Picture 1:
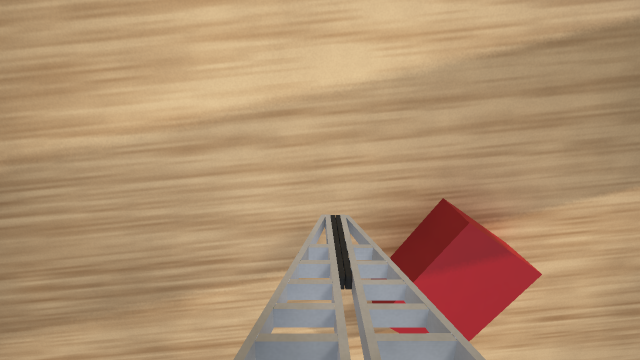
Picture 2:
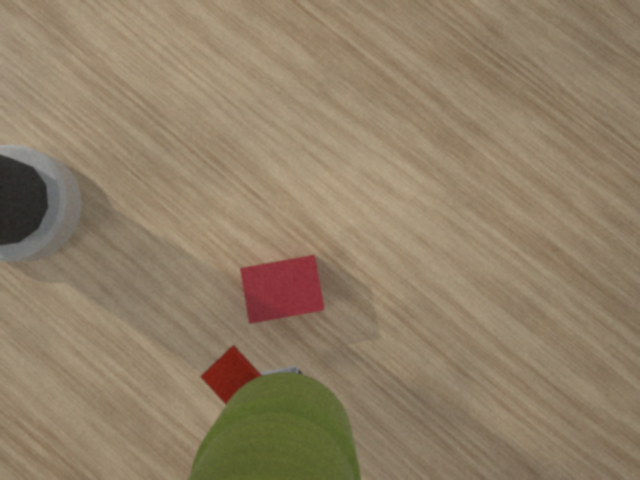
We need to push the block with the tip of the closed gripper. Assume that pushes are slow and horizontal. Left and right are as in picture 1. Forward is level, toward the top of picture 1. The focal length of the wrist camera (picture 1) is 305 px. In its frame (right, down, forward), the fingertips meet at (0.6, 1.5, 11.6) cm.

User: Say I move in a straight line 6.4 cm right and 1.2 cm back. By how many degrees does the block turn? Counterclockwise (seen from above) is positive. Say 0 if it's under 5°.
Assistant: -34
